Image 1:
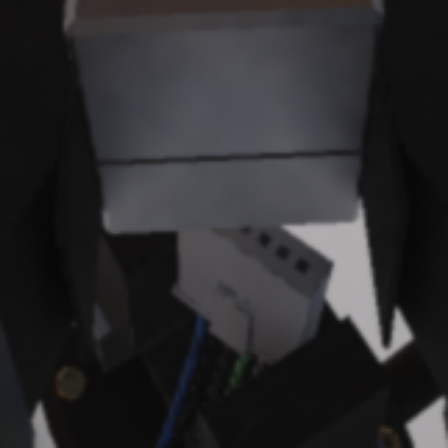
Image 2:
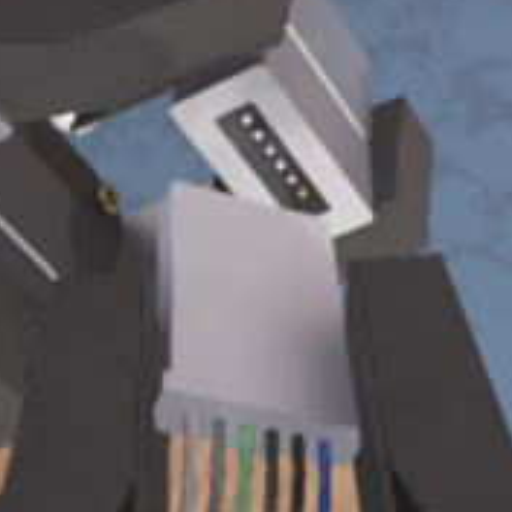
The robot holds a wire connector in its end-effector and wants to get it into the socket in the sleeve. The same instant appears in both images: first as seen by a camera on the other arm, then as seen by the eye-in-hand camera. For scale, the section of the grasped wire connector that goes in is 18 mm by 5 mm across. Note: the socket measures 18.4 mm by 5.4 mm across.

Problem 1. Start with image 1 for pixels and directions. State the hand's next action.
Tilt the wire connector's tail end 3° to the right and 6° nearer to the camera, pivoting on its tip. Twist it 37° clockwise, as seen from its tail end. Move the wire connector 2.4 mm to the left and 1.6 mm further from the camera. Then slide it straight in.
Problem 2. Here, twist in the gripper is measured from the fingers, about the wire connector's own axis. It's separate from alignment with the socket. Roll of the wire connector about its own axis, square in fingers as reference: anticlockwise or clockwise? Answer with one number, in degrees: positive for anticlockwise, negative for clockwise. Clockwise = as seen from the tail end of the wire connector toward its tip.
-23
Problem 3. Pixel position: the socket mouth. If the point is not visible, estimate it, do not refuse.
[230, 172]
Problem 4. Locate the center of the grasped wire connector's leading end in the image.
[254, 233]
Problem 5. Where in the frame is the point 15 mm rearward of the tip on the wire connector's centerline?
[249, 281]
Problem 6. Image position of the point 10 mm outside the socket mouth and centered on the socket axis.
[232, 219]
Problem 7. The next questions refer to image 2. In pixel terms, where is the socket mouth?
[274, 166]
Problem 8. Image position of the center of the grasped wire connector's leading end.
[245, 216]
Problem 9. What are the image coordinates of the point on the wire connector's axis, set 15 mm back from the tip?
[251, 314]
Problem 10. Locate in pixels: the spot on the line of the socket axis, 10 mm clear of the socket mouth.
[269, 223]
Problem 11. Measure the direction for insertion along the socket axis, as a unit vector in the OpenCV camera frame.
[0.06, -0.65, 0.76]
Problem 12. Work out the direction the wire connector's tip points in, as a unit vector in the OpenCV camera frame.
[-0.06, -0.63, 0.77]
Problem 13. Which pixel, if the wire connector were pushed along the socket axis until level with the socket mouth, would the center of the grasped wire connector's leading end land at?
[251, 157]
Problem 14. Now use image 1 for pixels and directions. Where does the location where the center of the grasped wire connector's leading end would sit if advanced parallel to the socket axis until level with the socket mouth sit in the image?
[254, 185]
